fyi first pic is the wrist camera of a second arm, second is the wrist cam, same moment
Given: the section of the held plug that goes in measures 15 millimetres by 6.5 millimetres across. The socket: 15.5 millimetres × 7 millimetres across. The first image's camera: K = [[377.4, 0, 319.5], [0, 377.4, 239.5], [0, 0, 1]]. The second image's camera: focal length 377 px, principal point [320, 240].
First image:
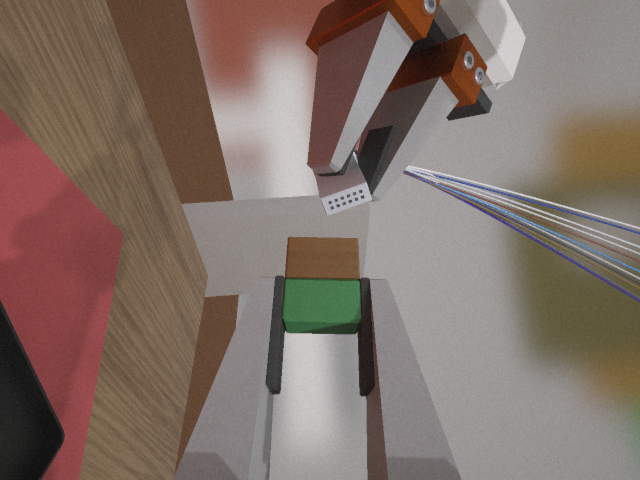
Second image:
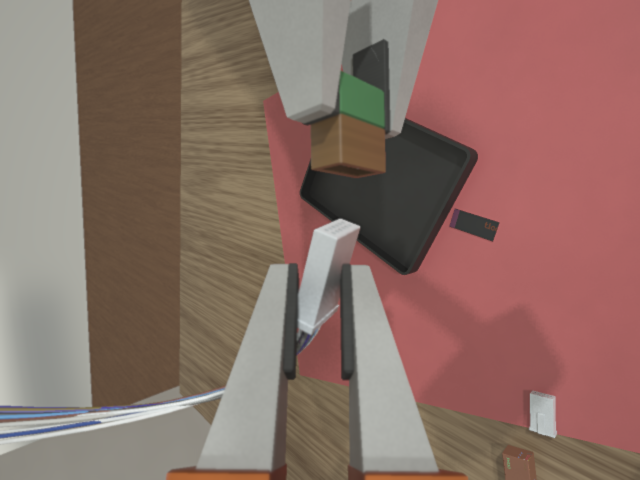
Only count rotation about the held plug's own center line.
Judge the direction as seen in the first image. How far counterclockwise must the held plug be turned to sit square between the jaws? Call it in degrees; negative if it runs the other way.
28.3

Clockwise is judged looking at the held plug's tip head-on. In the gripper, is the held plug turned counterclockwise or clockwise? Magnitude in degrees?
clockwise, 28.3°

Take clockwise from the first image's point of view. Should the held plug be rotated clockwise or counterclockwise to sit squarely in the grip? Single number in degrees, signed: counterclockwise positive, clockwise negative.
28.3
